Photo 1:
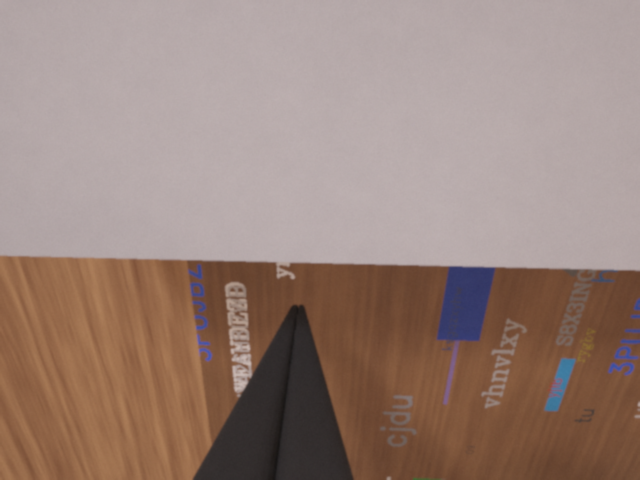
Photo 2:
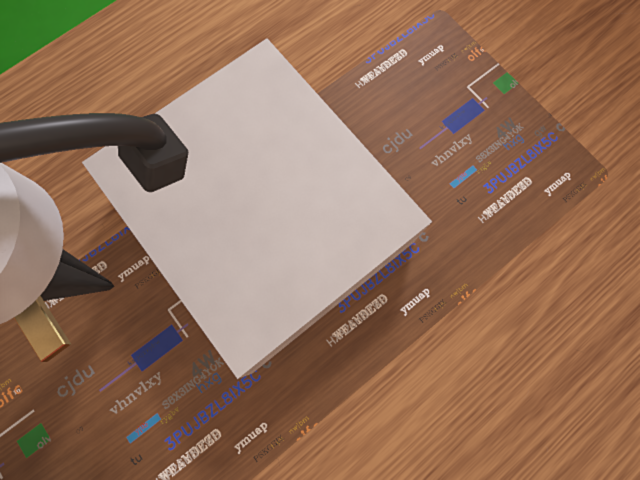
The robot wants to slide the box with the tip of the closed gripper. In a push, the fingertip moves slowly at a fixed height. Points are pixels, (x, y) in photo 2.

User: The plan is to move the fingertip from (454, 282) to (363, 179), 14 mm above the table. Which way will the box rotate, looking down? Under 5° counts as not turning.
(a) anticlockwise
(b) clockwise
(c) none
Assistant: a
